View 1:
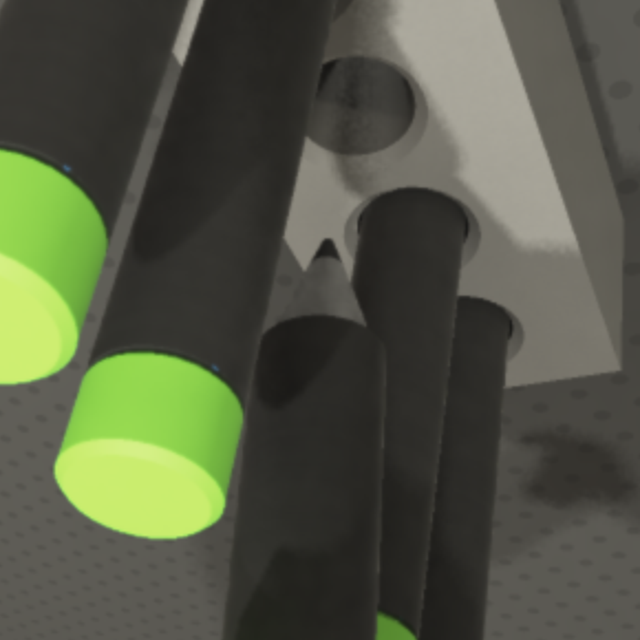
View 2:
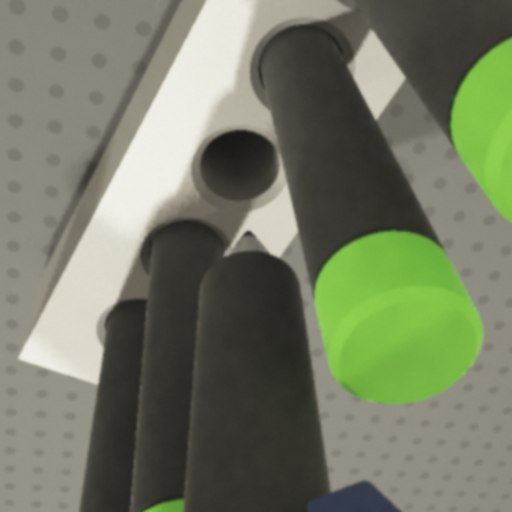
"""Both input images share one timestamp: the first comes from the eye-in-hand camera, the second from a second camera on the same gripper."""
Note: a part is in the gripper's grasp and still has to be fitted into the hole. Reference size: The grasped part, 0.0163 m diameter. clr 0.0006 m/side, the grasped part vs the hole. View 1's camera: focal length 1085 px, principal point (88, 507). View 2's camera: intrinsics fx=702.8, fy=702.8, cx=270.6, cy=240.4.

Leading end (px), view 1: (327, 242)
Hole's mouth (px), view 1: (352, 116)
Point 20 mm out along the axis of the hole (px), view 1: (332, 215)
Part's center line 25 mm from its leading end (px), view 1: (316, 391)
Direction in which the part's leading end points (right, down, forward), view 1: [0.16, -0.85, 0.50]
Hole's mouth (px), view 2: (240, 170)
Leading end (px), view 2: (248, 234)
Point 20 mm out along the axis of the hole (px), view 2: (246, 219)
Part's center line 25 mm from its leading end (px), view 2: (251, 313)
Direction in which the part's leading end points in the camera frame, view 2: [-0.05, -0.50, 0.87]
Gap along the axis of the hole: 2.5 cm
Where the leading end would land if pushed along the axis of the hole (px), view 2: (240, 170)
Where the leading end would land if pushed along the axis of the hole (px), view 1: (352, 116)

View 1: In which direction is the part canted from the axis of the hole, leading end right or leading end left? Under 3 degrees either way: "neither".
Left
